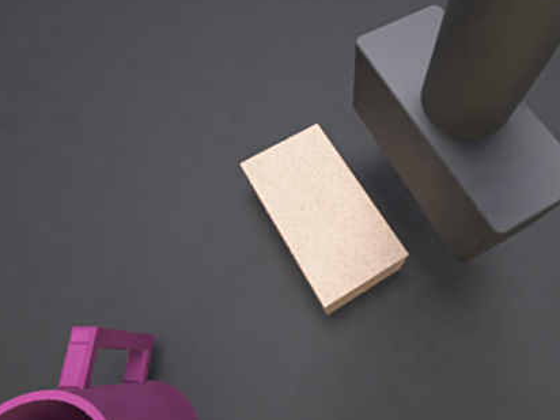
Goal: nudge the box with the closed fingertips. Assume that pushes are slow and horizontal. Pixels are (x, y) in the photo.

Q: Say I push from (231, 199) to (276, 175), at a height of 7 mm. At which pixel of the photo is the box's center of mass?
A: (321, 217)

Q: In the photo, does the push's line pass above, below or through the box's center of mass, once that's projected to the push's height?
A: Above it

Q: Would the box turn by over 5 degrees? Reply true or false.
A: true
